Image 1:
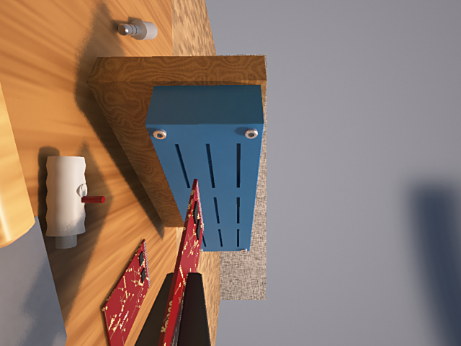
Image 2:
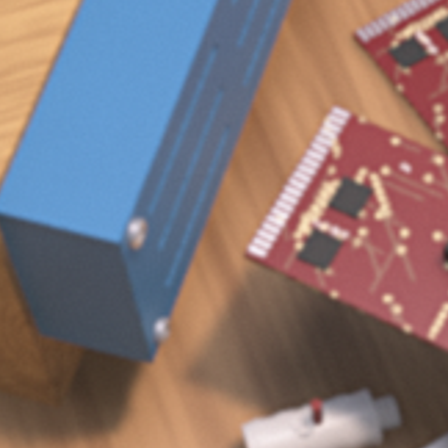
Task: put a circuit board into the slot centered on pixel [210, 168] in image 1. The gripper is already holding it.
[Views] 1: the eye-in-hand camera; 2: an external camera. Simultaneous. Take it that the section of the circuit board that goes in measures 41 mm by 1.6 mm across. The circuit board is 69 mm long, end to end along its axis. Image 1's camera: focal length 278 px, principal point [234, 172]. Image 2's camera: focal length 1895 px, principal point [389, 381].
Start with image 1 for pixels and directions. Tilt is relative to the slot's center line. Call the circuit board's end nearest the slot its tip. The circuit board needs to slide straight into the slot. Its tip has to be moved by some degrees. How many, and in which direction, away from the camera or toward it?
10 degrees, toward the camera.
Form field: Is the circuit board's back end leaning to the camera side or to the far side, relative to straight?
The back end leans 10° to the camera side.
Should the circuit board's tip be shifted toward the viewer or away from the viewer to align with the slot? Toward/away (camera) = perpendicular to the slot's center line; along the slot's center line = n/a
Toward
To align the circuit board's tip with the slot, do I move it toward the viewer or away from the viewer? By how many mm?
Toward, 6.3 mm
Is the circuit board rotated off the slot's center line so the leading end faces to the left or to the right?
Right
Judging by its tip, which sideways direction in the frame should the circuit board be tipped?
Left
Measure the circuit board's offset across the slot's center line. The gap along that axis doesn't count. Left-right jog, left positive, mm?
-4.7 mm
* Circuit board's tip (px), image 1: [199, 205]
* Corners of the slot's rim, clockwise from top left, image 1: [205, 143], [209, 143], [215, 188], [211, 188]
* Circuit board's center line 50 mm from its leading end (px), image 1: [181, 307]
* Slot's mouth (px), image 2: [191, 166]
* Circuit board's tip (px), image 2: [289, 179]
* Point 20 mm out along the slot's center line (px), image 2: [283, 189]
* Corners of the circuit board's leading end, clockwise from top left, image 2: [333, 105], [333, 109], [244, 256], [243, 253]
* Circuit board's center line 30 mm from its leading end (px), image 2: [417, 238]
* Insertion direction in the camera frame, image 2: [-0.96, -0.25, 0.13]
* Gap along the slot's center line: 19.3 mm
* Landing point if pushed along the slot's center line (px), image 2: [202, 158]
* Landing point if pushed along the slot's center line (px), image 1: [201, 174]
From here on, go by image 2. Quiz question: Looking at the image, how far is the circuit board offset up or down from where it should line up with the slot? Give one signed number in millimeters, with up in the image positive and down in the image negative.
+2.2 mm
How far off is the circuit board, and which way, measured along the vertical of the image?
2.2 mm toward the top
